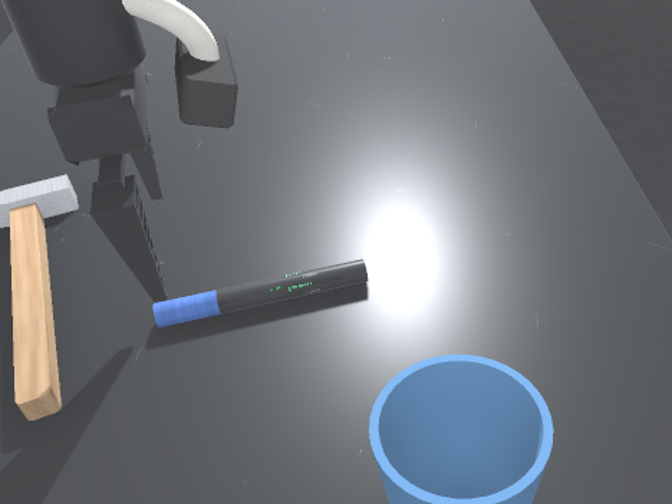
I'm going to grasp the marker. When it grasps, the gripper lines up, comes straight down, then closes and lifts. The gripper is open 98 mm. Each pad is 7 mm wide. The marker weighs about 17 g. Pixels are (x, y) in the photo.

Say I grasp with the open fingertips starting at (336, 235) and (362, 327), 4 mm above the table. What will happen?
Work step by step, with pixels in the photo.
Way in: clear.
The fingers overlap it by 12 mm from their tips.
Width at the pads: 15 mm
Once gripped, the pads press on it head-on.
Weight: about 17 g
Center of mass: (263, 292), 58 mm horizontally from the middle of where it's gripped
The pads can hold that.
Answer: It's held firmly, and lifts cleanly.
